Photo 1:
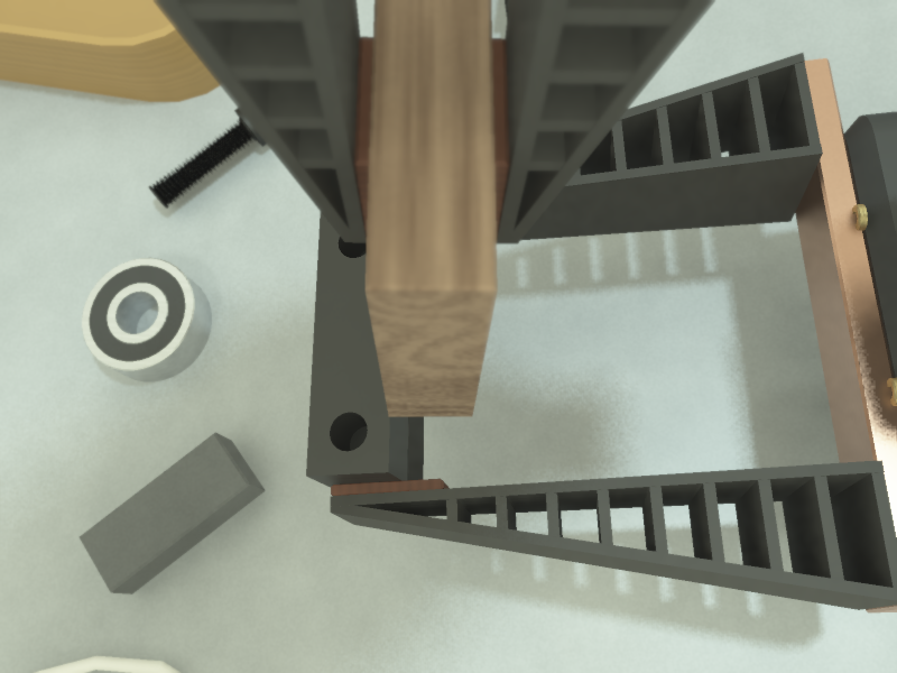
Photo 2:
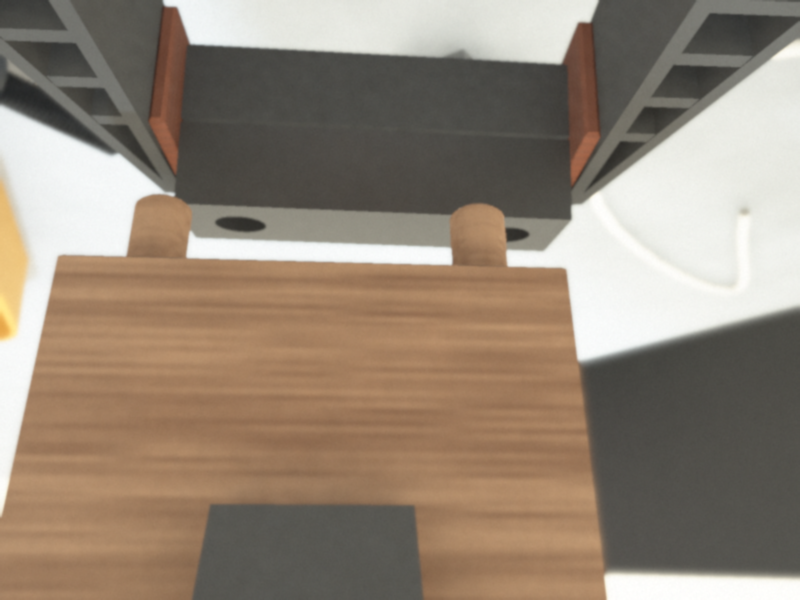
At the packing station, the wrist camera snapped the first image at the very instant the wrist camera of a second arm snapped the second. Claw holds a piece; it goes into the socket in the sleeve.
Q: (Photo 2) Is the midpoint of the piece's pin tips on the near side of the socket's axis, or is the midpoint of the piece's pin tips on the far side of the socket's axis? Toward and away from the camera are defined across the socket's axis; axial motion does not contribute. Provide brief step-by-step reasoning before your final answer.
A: Photo 2: leading end at (322,211), socket at (374,229)
Photo 1: leading end at (431,284), socket at (352,332)
Let g be the gap along the axis, d the offset away from photo 2's camera, and s the offset to the right in photo 2
s ≈ -7.0 mm
In photo 2 it looks -2.1 mm out along the axis: 0.95 g + 0.31 d + 0.01 s = -2.1
In photo 1 it looks -16.5 mm across the axis (down is positive): 0.71 d + 0.7 s = -16.5
Solving: g = 3.2 mm, d = -16.3 mm
So: near side
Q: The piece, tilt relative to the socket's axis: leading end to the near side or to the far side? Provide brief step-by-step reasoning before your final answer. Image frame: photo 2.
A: If it were straight, the piece would be seen about 71° from end-on
It's seen about 56° from end-on
Its back end leans 71 - 56 = 15° to the near side, so its leading end points to the far side
So: far side
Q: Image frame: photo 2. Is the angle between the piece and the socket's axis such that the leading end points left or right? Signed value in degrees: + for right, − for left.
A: -1
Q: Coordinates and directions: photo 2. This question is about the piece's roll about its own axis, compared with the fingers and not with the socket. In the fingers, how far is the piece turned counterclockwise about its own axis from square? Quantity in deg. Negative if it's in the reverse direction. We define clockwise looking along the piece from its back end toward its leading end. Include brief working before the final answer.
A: Across its leading end, its midline runs from (137,205) to (502,216)
Square in the fingers, that would run from (137,205) to (502,216)
So it's rolled about 0°
So: 0
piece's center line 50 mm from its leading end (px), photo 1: (432,139)
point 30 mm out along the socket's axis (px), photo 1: (288,270)
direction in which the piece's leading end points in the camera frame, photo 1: [-0.02, 0.31, 0.95]
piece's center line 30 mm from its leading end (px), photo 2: (312,446)
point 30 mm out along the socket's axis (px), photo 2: (368,438)
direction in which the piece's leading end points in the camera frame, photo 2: [-0.01, -0.89, 0.45]
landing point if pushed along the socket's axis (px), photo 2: (323,187)
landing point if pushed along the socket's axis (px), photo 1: (435,291)
